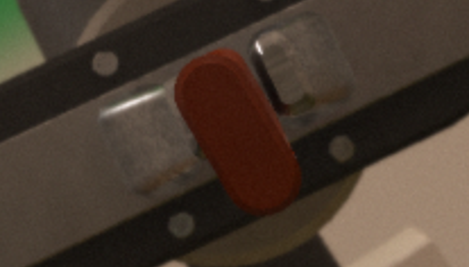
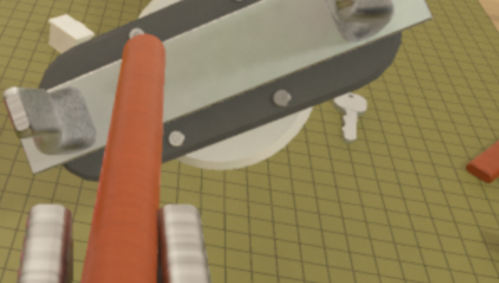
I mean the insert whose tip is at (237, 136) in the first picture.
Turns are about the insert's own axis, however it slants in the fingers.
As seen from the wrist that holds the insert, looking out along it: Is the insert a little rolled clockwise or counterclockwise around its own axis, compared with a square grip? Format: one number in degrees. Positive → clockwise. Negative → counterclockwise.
5
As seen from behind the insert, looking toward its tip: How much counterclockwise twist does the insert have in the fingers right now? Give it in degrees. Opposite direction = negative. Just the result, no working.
-5
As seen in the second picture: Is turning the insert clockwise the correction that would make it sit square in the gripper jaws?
No
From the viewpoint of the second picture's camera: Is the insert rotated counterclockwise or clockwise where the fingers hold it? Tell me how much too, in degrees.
5 deg clockwise
